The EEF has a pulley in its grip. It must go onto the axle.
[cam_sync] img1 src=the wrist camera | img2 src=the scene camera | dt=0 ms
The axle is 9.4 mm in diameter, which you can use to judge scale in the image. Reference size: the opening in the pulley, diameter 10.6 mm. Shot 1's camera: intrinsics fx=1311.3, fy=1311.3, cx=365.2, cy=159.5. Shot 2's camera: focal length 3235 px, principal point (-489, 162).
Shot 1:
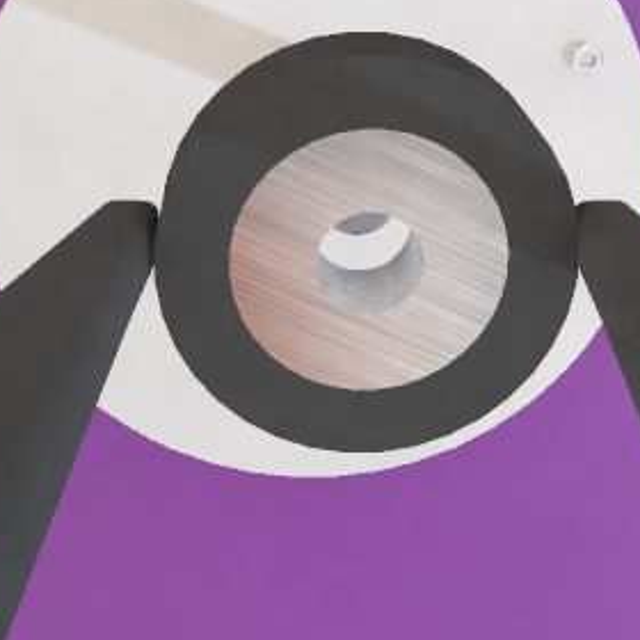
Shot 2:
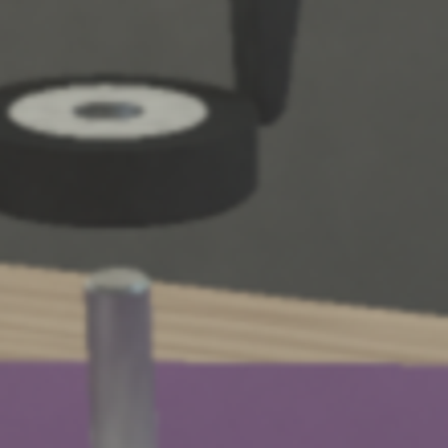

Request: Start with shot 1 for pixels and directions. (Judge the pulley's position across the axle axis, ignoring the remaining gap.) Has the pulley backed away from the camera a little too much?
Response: No
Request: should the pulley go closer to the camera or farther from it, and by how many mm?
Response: farther from the camera, 1.9 mm
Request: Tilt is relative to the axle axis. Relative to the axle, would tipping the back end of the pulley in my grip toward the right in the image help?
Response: No
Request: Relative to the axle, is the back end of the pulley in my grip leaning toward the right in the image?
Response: Yes
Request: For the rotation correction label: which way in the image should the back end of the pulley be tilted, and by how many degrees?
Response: Left, 3°
